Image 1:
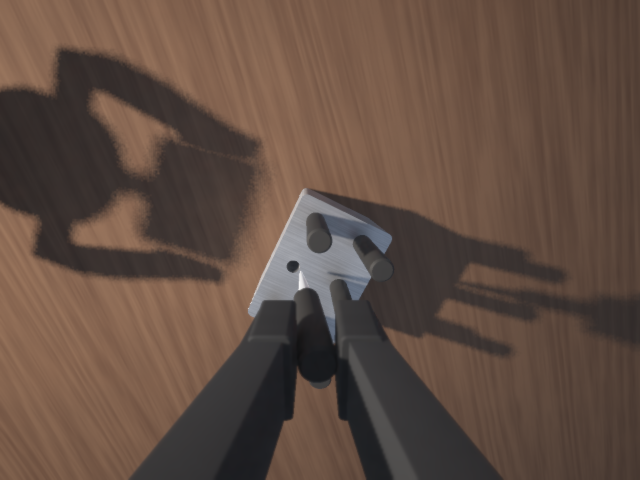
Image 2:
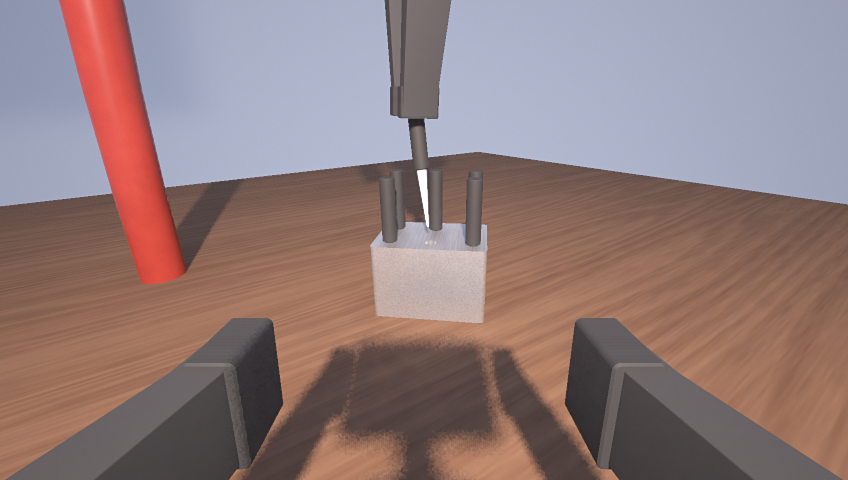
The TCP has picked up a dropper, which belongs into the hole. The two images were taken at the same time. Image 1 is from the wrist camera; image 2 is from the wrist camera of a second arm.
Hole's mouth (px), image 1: (293, 266)
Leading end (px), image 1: (301, 272)
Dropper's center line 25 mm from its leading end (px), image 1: (303, 285)
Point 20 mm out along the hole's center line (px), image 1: (291, 278)
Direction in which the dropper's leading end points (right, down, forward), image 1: [-0.10, -0.16, 0.98]
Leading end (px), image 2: (427, 226)
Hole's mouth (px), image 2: (430, 242)
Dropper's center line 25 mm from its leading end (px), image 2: (424, 194)
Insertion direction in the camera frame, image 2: [0.02, 0.93, 0.36]
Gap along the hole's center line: 12 mm
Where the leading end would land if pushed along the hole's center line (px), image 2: (427, 240)
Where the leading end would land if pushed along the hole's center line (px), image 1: (301, 265)
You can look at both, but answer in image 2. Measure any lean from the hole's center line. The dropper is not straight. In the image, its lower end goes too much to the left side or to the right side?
right
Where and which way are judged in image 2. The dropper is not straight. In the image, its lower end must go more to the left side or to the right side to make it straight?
left
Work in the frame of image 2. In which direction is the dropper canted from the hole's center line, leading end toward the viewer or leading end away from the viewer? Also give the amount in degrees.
2° toward
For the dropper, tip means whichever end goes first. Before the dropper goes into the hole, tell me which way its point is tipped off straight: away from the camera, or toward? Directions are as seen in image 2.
Toward
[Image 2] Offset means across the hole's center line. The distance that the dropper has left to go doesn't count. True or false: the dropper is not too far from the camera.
False
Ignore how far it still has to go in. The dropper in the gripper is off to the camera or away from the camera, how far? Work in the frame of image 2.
Away from the camera, 5 mm.
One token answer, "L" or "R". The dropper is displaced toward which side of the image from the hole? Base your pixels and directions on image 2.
L
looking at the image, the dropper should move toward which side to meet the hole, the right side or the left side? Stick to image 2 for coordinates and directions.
the right side
